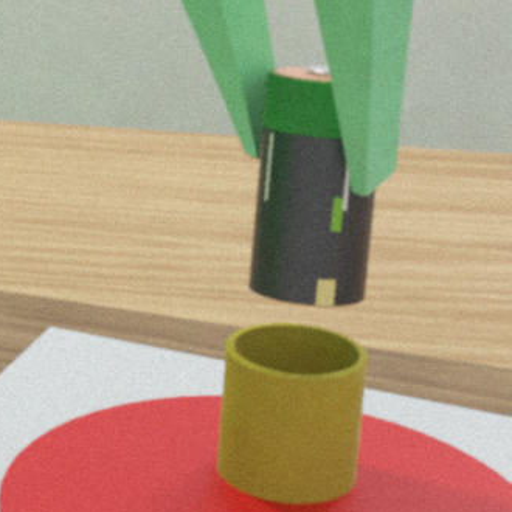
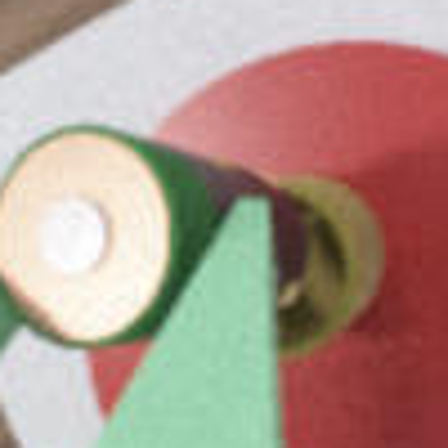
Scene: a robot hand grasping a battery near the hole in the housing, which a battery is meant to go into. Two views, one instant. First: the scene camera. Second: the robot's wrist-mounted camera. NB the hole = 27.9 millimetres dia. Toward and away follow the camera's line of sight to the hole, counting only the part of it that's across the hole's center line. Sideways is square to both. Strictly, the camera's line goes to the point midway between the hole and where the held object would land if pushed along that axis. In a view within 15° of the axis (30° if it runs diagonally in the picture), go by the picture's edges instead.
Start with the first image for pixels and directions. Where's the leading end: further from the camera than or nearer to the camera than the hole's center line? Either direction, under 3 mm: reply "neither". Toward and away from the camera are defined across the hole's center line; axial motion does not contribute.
Further
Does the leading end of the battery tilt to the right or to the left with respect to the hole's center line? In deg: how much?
0°
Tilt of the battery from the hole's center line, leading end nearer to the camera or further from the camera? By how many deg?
Nearer, 8°
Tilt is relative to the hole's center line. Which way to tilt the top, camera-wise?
Toward the camera.
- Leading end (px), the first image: [306, 293]
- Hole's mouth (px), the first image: [296, 349]
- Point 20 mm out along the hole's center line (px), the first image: [303, 266]
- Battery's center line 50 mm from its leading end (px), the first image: [327, 74]
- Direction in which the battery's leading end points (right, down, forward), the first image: [-0.05, 0.98, 0.19]
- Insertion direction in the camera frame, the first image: [-0.01, 0.95, 0.32]
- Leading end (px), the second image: [233, 248]
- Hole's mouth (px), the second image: [267, 271]
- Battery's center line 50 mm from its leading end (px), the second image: [76, 236]
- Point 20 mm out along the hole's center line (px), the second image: [235, 287]
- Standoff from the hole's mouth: 12 mm
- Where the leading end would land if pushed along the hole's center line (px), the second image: [252, 241]
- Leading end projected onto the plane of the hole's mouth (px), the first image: [302, 339]
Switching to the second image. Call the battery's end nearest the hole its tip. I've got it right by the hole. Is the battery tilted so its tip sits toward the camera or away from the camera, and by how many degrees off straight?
Tip toward the camera, 2°
